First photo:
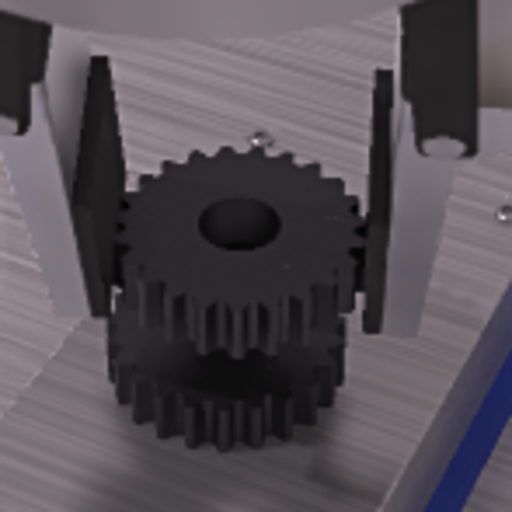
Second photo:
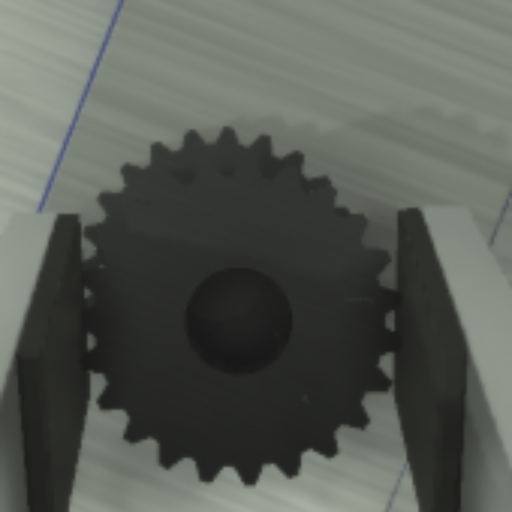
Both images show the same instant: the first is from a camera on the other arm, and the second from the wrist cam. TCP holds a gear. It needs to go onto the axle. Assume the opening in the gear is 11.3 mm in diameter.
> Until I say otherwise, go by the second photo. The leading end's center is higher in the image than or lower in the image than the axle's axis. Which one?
Lower

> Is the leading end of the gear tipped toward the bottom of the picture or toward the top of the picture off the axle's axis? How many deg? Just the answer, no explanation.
0 degrees

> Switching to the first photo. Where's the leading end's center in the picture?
(239, 269)

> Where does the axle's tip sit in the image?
(225, 255)

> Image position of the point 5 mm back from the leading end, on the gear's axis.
(239, 241)

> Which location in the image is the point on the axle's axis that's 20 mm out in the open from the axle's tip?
(223, 142)

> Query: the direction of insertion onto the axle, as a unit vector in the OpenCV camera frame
[0.01, 0.84, 0.54]

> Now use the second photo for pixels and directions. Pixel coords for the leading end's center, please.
(238, 315)

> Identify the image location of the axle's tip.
(216, 272)

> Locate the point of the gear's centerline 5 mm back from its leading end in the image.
(238, 319)

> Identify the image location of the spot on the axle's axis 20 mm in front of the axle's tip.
(211, 279)

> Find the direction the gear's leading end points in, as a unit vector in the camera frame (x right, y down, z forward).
[0.04, 0.03, 1.00]

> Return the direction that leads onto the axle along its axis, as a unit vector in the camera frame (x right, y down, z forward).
[0.05, 0.03, 1.00]

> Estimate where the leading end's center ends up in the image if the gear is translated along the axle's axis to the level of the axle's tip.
(238, 314)

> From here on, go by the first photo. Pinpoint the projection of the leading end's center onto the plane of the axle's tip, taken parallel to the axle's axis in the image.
(239, 279)
